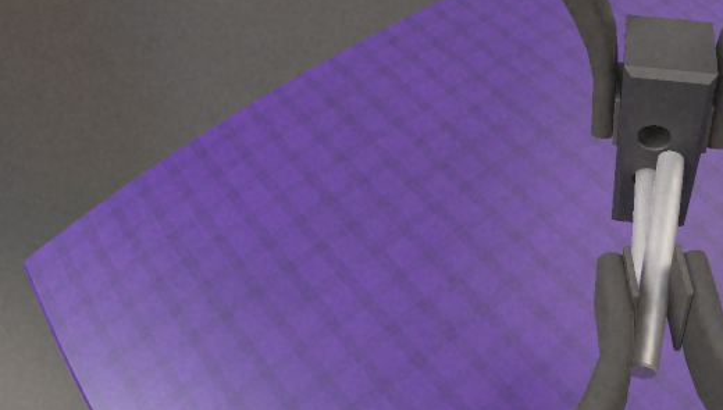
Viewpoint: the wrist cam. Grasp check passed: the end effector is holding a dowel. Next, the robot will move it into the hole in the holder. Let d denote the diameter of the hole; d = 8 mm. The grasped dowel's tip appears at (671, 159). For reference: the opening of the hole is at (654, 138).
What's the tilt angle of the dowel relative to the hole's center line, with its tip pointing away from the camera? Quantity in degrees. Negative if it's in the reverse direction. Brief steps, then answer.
Tip at (671, 159)
50 mm back along its center line: (647, 336)
If it were straight, that would be at (667, 343)
The difference has a component of 5.4 px closer to the camera
At about 2.2 px/mm, that's 5.4 / 2.2 = 2.5 mm
Its back end leans asin(2.5 / 50) = 3° that way, so its tip points farther from the camera
Final answer: +3
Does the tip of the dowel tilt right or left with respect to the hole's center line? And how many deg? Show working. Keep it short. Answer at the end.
Tip at (671, 159)
50 mm back along its center line: (647, 336)
If it were straight, that would be at (667, 343)
The difference has a component of 20.3 px left
At about 4.9 px/mm, that's 20.3 / 4.9 = 4.1 mm
Its back end leans asin(4.1 / 50) = 5° that way, so its tip points right
Final answer: 5° right
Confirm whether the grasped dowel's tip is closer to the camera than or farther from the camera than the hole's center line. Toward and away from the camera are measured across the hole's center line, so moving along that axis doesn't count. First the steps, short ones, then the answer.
Tip at (671, 159), hole at (654, 138)
Gap along the axis ≈ 0.6 mm
Pushed straight in, it lands at (671, 157)
Its miss has a component of 18.9 px farther from the camera
Scale that way ≈ 2.79 px/mm
Offset = 18.9 / 2.79 = 6.8 mm
Final answer: farther
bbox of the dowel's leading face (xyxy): [659, 151, 682, 167]
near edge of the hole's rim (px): (654, 126)
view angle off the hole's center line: 46°
